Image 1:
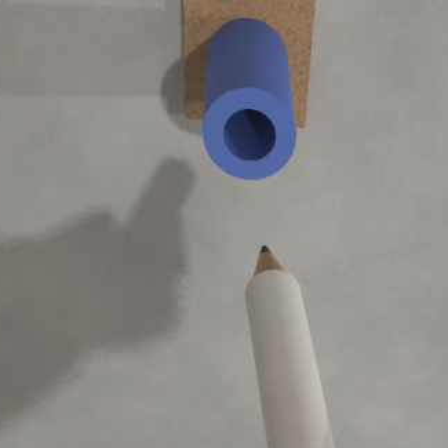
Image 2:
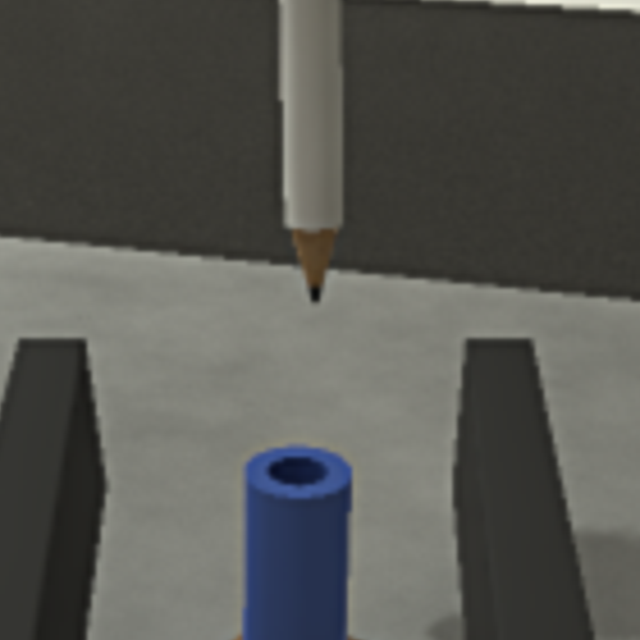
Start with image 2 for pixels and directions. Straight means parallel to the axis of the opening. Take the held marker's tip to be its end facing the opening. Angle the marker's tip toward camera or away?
away
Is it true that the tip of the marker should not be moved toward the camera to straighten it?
Yes
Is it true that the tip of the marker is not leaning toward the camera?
No
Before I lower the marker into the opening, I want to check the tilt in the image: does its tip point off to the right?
Yes
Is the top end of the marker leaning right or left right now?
Left
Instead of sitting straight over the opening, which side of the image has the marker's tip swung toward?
Right
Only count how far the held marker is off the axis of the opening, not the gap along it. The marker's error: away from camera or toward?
Away from the camera.
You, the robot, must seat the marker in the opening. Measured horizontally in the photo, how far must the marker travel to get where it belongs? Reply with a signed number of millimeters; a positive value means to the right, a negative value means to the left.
-3 mm
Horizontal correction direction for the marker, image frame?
left
